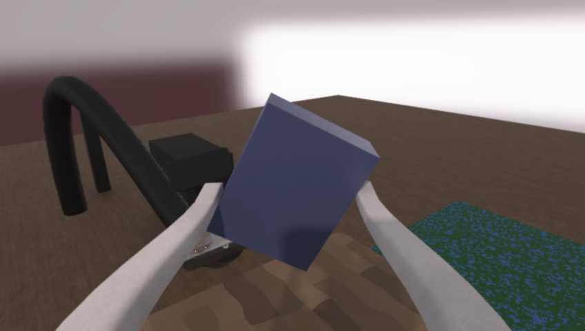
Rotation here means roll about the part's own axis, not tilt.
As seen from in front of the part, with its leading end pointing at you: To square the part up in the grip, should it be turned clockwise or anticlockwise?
Clockwise
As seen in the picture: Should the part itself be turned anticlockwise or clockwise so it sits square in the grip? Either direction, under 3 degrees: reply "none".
Anticlockwise
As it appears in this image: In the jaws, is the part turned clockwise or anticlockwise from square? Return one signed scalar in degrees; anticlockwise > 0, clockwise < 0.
-28
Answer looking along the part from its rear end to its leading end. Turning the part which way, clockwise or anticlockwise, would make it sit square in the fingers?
Anticlockwise
